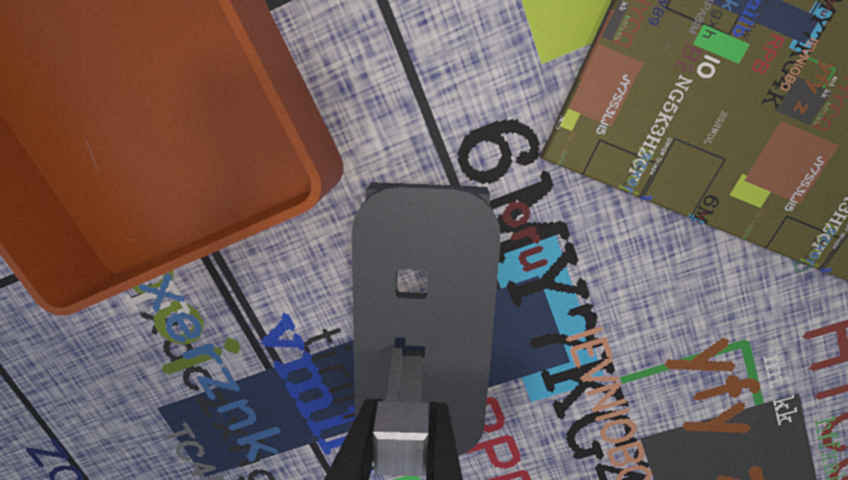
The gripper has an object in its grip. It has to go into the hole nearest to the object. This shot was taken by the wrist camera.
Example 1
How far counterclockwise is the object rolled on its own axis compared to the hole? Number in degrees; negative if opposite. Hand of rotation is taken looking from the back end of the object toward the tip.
0

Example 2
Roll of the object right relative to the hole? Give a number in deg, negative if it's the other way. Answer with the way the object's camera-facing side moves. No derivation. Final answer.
0

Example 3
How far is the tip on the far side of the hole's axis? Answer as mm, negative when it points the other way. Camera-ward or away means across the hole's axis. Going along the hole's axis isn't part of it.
2

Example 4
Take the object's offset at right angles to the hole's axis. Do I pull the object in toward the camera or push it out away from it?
Pull it in toward the camera, 2 mm.

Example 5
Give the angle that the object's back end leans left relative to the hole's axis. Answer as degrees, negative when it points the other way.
-2

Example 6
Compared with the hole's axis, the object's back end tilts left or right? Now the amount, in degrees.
Right, 2°

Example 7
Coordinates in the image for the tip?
(407, 359)

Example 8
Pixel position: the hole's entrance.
(409, 351)

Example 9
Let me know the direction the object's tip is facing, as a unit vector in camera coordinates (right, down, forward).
[0.01, -0.32, 0.95]

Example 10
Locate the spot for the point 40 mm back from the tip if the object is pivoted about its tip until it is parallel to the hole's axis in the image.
(394, 453)

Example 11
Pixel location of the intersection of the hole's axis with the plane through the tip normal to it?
(409, 354)

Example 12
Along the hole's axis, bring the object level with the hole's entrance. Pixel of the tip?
(408, 356)
